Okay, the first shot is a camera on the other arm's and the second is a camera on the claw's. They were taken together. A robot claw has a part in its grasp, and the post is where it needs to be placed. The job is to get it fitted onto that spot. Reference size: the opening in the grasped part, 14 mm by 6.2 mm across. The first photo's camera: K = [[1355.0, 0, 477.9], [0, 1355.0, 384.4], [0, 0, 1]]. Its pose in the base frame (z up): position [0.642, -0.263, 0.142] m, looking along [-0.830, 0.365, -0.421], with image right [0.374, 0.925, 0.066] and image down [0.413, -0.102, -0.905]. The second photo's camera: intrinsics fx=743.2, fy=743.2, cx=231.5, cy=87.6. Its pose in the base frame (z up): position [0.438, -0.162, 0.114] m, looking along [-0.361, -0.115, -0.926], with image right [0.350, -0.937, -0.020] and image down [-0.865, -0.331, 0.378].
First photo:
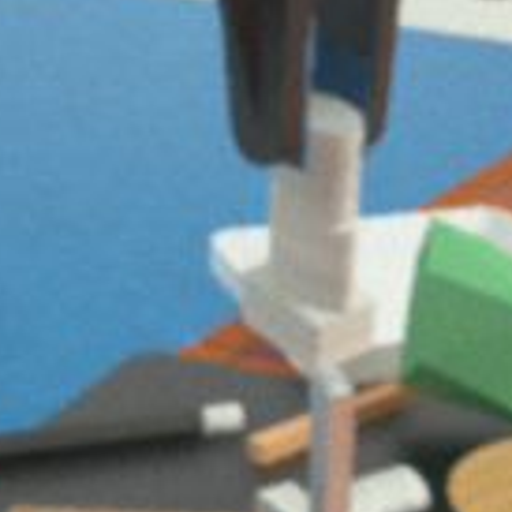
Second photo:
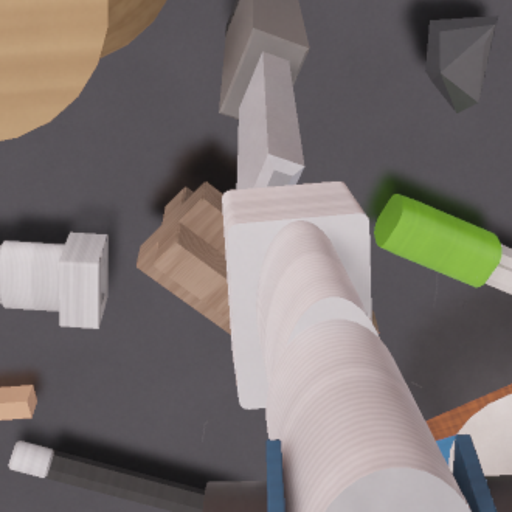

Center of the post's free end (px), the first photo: x=332, y=375
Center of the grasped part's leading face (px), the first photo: x=307, y=333
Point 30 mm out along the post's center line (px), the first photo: x=335, y=243
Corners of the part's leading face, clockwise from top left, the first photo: x=239, y=319, x=302, y=294, x=375, y=347, x=312, y=375
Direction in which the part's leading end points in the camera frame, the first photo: [-0.12, 0.80, 0.59]
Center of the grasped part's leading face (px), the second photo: x=288, y=270
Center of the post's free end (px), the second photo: x=269, y=202
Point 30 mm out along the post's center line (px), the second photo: x=277, y=344
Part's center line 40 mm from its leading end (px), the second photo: x=355, y=471
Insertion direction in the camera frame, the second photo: [0.02, -0.38, 0.93]
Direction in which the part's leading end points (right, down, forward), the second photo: [-0.07, -0.20, 0.98]
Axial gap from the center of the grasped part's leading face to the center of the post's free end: 8.3 mm
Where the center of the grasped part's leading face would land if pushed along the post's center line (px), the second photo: x=285, y=236
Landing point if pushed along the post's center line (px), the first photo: x=306, y=368
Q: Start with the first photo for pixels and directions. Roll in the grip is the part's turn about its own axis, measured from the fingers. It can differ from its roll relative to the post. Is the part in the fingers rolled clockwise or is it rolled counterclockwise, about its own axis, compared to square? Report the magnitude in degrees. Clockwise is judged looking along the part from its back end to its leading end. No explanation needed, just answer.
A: Counterclockwise, 1°
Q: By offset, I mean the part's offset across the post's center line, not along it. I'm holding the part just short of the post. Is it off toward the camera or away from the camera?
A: It's off away from the camera.
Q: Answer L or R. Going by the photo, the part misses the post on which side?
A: L
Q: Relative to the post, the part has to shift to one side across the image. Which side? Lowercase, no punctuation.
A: right
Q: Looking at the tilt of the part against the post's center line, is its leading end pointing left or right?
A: Left
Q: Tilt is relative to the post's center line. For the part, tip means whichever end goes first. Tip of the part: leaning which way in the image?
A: Left
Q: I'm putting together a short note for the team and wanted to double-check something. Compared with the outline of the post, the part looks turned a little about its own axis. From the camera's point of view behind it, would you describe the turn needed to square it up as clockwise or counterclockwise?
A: Clockwise
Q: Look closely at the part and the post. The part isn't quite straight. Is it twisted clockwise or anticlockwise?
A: anticlockwise
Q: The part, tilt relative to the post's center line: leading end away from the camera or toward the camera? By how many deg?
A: Away, 12°
